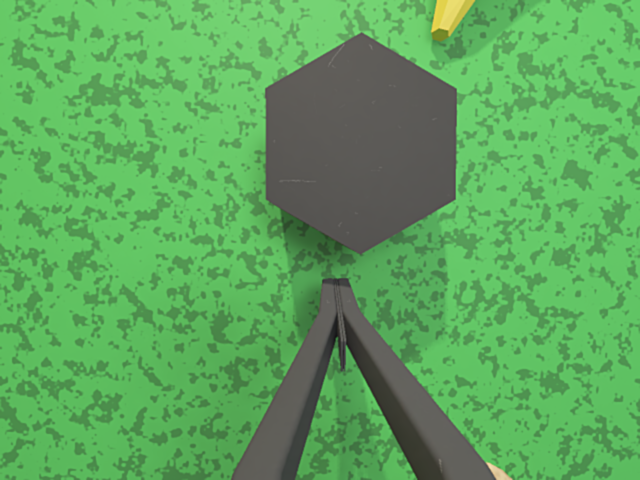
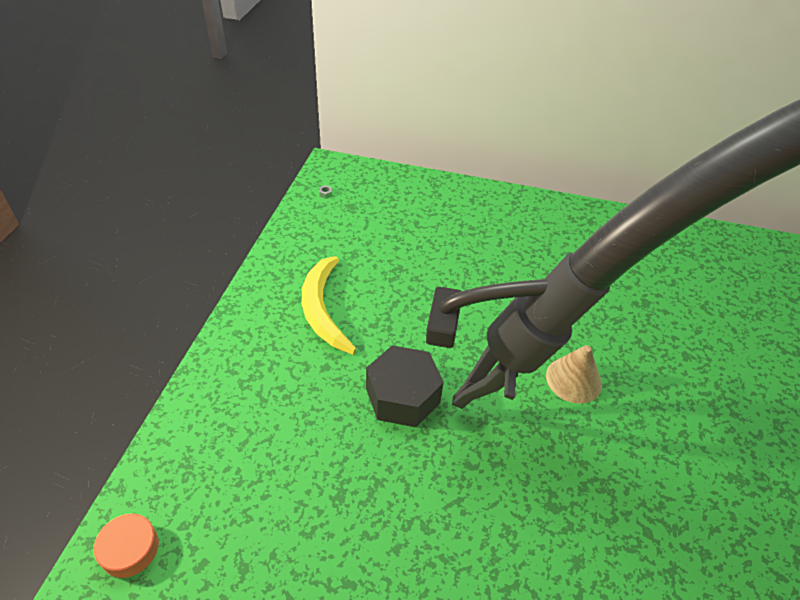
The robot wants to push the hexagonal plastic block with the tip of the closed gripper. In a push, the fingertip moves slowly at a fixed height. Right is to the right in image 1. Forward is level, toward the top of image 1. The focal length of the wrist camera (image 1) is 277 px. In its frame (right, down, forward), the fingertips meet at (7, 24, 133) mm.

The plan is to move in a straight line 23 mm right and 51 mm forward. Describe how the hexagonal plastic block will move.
It slides, and turns counterclockwise by about 25° (seen from above).

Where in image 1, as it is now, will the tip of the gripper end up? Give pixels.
(383, 185)

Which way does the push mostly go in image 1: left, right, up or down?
up

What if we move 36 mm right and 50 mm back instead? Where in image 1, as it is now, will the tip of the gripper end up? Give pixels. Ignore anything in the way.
(409, 392)

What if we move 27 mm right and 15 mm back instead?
(392, 320)

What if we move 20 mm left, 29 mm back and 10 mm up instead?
(291, 359)

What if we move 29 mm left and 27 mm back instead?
(275, 346)
